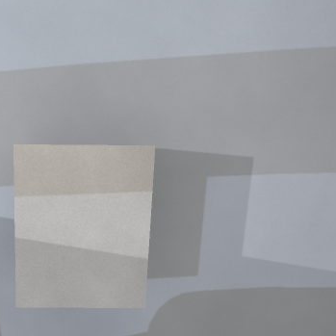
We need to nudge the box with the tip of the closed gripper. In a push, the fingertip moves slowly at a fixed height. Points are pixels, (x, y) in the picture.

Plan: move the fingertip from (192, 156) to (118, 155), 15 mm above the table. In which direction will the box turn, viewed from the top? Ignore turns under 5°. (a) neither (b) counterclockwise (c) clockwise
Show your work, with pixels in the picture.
In the picture, it goes mostly left.
The center of mass is at (79, 222).
The push's line passes above the center of mass.
Pushing left, above the center of mass, turns it counterclockwise.
Answer: b
